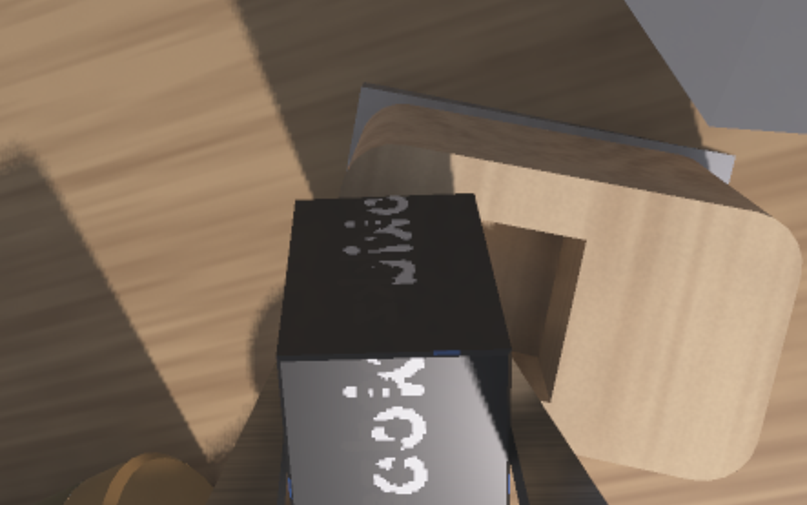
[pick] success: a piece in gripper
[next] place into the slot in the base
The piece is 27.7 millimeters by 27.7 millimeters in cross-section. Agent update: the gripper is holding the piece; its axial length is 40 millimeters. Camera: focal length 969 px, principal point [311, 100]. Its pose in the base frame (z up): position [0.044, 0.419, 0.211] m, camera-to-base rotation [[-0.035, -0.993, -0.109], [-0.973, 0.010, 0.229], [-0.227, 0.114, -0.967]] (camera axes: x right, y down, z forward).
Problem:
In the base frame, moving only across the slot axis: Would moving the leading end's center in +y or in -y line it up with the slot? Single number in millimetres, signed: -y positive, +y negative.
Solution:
15
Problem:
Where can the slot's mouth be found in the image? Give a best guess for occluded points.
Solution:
[482, 305]
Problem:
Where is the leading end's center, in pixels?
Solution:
[387, 271]
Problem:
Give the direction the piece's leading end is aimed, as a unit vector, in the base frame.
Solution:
[0.27, 0.17, -0.95]
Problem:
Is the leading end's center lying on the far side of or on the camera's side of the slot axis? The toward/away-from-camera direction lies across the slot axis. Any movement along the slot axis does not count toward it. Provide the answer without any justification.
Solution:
Camera's side
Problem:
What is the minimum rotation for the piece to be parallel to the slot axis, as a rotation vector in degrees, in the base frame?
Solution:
[-4, 15, 1]
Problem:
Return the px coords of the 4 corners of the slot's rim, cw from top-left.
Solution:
[412, 206], [586, 240], [550, 403], [381, 367]
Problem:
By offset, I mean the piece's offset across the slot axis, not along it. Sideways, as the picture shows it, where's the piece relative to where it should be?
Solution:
Too far left
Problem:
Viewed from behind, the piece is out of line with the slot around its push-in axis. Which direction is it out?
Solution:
Counterclockwise
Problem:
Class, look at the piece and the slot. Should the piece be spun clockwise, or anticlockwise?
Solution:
clockwise
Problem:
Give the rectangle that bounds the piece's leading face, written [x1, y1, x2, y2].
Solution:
[298, 194, 471, 342]
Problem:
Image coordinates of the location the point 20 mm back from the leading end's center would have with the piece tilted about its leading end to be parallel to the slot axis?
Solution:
[381, 315]
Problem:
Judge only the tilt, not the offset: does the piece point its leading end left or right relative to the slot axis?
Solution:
Left
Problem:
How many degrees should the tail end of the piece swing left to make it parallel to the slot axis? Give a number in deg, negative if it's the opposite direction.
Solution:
4
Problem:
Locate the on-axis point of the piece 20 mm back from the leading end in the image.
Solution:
[391, 348]
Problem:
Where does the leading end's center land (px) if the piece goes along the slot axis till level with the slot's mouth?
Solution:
[388, 260]
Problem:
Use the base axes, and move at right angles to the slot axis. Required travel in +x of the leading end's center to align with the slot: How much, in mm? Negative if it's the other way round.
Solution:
-8
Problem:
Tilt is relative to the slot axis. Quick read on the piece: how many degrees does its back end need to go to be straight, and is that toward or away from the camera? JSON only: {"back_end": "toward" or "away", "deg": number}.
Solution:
{"back_end": "toward", "deg": 15}
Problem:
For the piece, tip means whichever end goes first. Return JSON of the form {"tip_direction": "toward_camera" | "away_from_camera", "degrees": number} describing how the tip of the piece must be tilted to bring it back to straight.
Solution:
{"tip_direction": "away_from_camera", "degrees": 15}
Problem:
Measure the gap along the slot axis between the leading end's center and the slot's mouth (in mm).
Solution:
6
